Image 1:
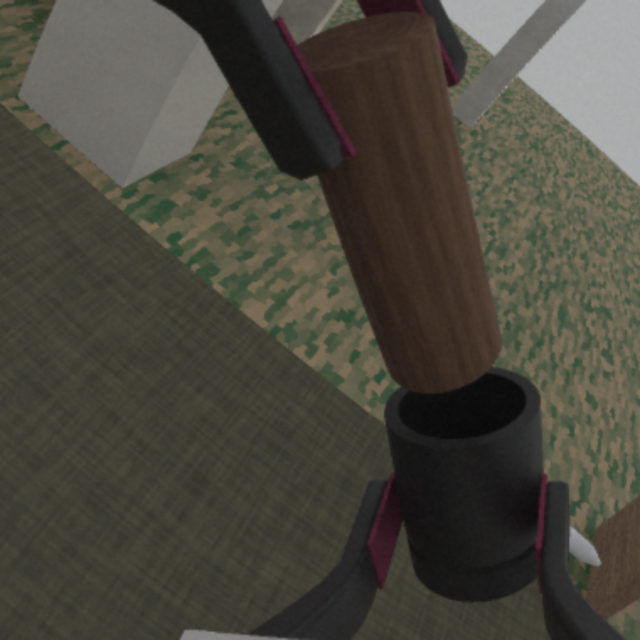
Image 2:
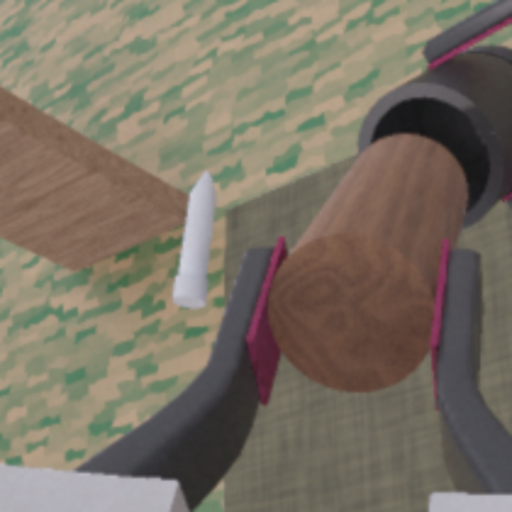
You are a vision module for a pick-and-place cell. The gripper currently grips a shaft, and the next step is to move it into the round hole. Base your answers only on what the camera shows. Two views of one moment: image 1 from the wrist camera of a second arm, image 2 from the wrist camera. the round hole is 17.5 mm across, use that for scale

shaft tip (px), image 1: (443, 349)
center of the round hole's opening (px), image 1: (462, 402)
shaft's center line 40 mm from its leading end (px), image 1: (362, 62)
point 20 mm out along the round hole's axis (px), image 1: (448, 261)
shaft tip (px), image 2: (407, 193)
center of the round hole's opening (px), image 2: (428, 160)
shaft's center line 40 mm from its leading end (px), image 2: (355, 305)
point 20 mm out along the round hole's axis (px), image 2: (364, 208)
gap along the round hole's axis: 7 mm
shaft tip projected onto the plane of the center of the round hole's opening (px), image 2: (428, 176)
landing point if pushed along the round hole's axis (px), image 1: (448, 398)
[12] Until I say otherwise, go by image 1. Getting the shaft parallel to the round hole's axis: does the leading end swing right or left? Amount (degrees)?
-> left, 8°
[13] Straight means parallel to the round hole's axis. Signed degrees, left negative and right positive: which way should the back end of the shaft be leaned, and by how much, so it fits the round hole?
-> +8°
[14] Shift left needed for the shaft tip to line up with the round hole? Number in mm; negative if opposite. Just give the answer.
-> -2
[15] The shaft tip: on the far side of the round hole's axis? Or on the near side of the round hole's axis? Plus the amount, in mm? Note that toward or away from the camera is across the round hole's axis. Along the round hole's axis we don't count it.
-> far side, 2 mm
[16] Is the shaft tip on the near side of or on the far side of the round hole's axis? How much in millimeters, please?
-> far side, 2 mm
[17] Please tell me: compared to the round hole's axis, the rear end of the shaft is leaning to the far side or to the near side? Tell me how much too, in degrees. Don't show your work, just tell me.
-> near side, 15°
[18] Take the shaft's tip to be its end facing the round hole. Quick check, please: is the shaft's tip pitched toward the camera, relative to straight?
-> No
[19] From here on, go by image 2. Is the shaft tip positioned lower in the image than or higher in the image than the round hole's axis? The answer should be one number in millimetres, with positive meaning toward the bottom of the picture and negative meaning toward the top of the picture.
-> 2
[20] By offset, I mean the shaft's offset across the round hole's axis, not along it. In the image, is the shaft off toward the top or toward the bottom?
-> Bottom
